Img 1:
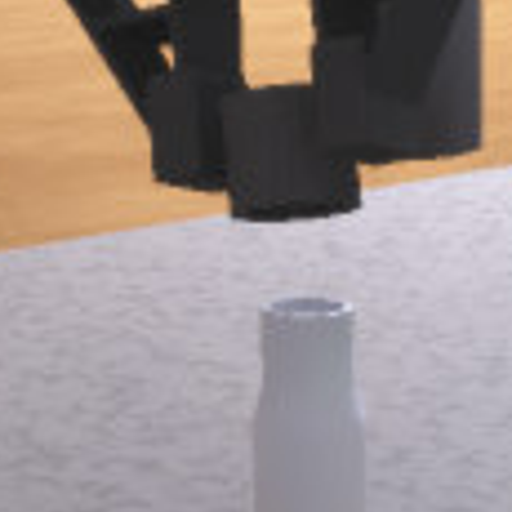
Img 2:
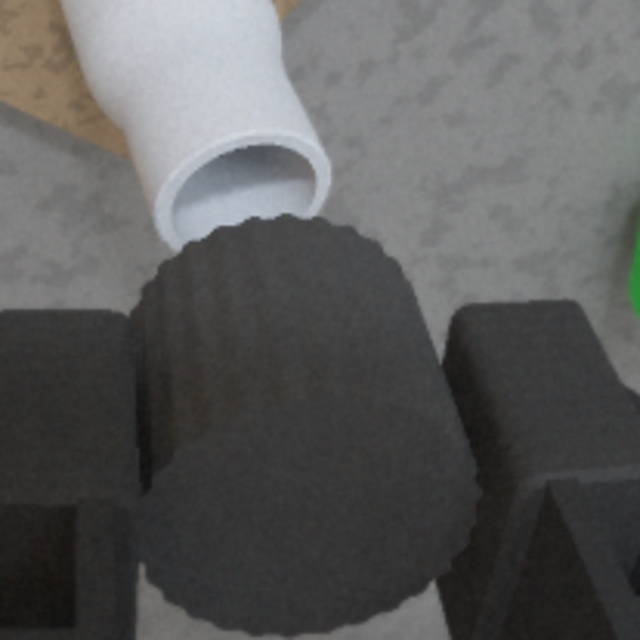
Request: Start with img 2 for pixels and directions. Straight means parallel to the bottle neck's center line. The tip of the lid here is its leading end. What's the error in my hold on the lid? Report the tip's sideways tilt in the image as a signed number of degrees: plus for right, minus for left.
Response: 6°
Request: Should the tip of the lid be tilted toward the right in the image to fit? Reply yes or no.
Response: no
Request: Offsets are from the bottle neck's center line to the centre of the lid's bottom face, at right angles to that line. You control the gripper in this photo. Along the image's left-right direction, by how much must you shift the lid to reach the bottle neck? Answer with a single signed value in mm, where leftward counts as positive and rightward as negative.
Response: -1.7 mm
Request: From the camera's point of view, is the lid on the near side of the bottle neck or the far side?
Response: The near side.
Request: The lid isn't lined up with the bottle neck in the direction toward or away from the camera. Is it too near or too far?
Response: Too near
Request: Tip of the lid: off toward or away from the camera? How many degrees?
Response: Away, 18°
